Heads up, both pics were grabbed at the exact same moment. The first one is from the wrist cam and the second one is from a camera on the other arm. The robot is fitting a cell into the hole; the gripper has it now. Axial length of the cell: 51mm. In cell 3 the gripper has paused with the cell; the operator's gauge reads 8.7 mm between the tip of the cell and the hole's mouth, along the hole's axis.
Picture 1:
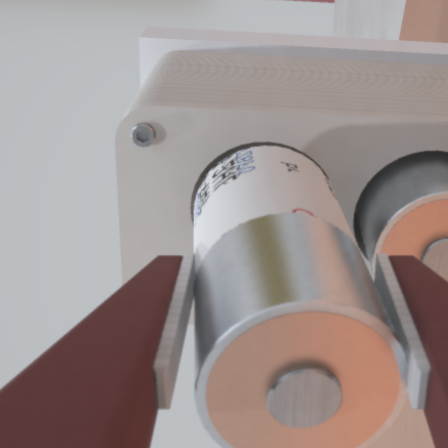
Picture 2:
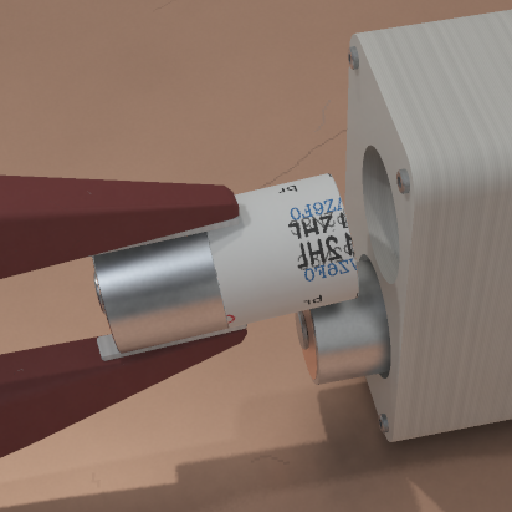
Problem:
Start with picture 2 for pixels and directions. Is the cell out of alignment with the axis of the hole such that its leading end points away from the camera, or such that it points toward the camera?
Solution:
toward

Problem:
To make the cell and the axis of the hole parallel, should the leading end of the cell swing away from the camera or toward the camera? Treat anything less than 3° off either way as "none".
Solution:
away

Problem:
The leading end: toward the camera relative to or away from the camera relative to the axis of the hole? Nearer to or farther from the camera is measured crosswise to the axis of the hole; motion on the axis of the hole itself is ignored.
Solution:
toward

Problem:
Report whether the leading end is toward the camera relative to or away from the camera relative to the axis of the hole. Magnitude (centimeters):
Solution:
0.28 cm toward

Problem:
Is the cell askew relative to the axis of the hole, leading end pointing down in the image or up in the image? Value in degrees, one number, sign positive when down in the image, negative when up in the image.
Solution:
-3

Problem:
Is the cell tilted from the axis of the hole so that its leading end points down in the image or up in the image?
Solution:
up
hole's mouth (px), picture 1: [263, 211]
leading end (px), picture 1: [264, 211]
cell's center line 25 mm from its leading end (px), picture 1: [280, 283]
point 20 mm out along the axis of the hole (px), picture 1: [264, 260]
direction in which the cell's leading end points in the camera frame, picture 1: [-0.10, -0.47, 0.87]
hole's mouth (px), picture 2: [380, 215]
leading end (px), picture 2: [344, 235]
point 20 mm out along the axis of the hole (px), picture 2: [285, 231]
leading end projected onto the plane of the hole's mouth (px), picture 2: [385, 228]
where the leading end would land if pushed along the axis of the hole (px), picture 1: [264, 192]
